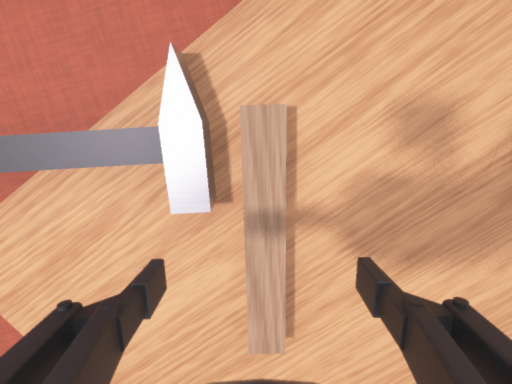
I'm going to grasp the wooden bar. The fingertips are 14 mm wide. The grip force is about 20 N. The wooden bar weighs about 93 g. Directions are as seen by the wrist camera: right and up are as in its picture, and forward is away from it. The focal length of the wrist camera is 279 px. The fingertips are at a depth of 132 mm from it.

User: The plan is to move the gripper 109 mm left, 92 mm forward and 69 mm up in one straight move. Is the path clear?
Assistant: No

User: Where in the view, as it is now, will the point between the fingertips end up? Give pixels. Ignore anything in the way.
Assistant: [122, 153]

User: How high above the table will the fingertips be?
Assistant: 7 mm

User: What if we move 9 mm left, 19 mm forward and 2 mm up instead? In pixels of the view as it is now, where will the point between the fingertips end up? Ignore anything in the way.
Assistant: [243, 260]

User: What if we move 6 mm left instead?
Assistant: [248, 272]

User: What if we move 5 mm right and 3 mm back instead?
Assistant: [272, 275]

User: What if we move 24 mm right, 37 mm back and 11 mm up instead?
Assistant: [334, 273]
